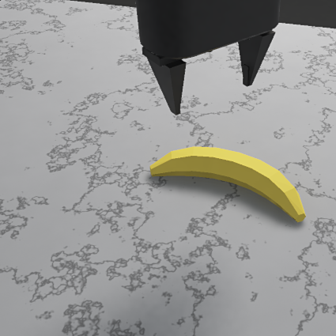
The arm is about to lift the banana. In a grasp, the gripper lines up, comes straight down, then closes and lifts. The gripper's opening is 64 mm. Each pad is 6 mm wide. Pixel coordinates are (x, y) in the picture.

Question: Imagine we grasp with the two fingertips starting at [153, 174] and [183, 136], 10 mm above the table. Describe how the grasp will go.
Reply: It slips out of the fingers as they lift.
